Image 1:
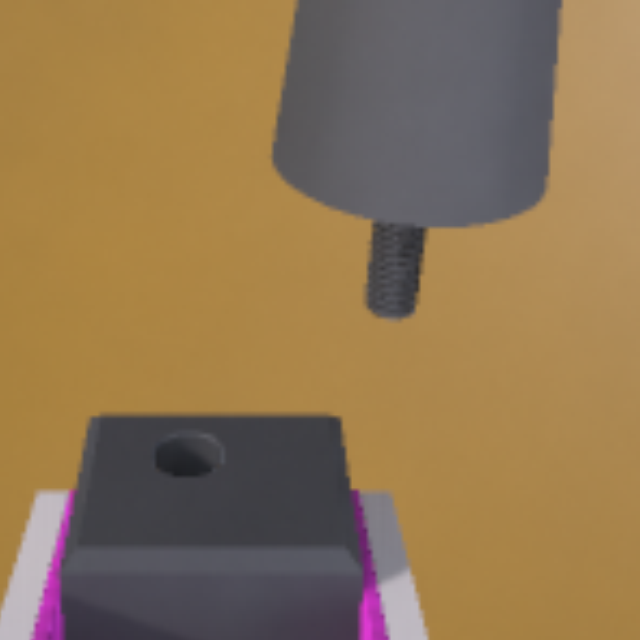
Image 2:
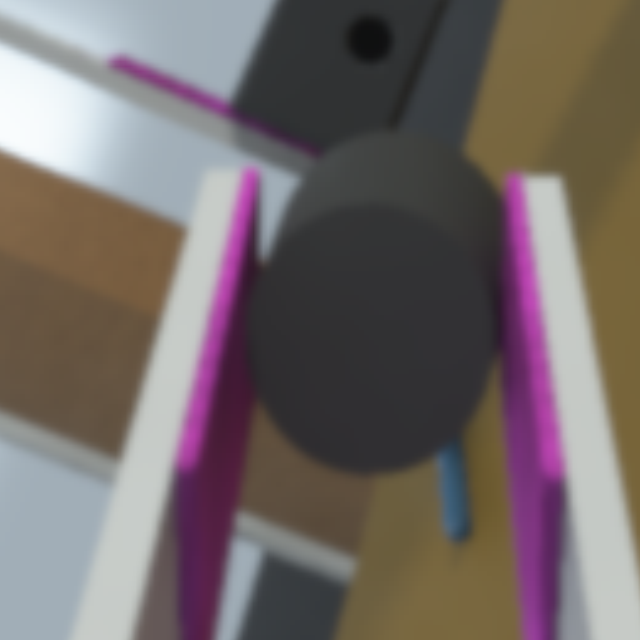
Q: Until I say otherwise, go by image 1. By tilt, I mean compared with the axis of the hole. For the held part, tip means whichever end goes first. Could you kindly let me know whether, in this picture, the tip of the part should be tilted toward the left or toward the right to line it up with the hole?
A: The tip should be tilted toward the right.

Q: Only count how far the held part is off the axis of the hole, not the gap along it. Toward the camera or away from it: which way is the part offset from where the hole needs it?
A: Away

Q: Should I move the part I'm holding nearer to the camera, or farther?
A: I should move it nearer.

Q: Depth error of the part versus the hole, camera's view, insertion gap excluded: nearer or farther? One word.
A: farther

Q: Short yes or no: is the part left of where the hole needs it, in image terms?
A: No

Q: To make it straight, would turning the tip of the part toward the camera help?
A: Yes

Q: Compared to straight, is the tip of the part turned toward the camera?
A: No
